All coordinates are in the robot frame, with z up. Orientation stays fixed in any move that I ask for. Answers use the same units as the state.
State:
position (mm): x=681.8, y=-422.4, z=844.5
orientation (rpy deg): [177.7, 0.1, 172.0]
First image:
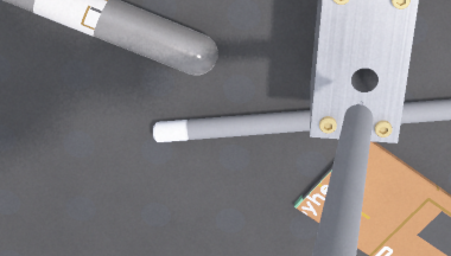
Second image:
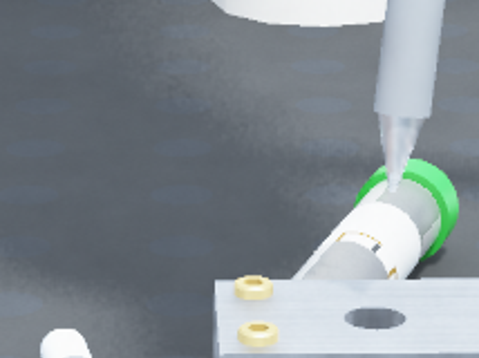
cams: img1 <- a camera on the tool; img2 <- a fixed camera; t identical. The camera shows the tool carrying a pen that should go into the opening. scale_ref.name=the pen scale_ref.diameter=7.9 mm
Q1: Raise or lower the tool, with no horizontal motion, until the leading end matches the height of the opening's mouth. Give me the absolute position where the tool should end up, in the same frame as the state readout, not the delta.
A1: x=681.8, y=-422.4, z=826.7
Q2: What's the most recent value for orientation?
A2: [177.7, 0.1, 172.0]
